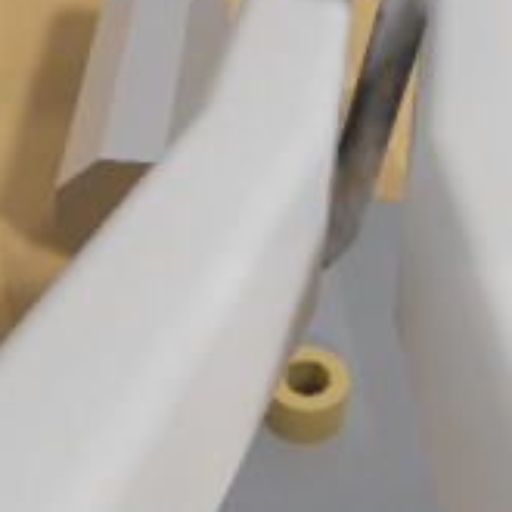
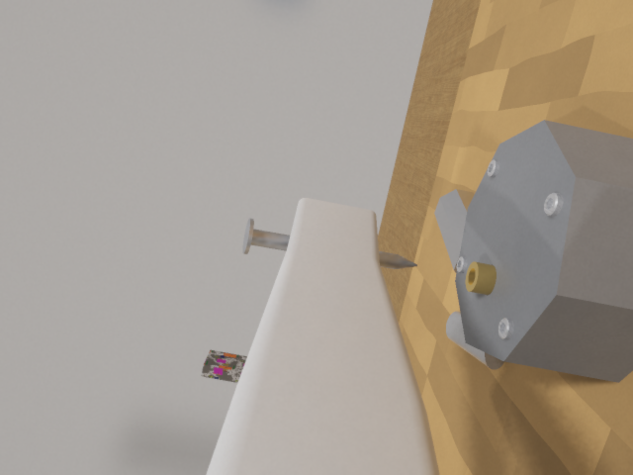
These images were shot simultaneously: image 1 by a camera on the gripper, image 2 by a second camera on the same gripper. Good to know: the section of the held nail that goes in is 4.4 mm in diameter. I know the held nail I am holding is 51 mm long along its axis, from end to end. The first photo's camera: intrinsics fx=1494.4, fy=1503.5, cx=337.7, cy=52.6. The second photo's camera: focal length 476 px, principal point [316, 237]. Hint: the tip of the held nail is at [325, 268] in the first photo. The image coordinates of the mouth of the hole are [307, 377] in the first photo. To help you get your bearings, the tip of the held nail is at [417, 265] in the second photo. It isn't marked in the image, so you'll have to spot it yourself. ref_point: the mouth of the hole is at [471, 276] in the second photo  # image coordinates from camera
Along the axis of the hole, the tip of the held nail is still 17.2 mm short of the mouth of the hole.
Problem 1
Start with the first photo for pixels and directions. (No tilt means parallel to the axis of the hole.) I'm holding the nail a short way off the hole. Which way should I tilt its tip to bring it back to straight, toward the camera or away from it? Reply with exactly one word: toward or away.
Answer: toward
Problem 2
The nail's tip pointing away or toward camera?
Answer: away
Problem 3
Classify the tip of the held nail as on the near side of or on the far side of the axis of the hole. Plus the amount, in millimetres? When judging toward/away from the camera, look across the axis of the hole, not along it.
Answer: 1 mm to the near side
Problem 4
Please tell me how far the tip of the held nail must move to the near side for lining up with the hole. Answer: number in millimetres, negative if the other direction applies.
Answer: -1
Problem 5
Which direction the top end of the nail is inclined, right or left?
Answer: It is inclined to the right.
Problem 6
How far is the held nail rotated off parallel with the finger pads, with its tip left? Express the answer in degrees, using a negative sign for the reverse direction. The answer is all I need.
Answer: +7
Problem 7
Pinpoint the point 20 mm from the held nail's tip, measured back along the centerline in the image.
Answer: [362, 146]
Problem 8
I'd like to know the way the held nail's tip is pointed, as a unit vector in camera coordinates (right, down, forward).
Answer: [-0.18, 0.67, 0.72]
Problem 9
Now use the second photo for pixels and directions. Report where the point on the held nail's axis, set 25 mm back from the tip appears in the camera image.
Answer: [337, 251]
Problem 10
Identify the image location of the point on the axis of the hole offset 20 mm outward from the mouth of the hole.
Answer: [407, 264]
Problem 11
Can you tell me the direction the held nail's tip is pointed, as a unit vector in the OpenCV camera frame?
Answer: [0.95, 0.17, 0.26]
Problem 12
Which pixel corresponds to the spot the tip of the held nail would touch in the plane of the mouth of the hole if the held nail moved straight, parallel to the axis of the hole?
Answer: [472, 276]
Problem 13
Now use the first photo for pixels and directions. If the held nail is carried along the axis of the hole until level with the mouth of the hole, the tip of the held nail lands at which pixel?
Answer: [312, 382]
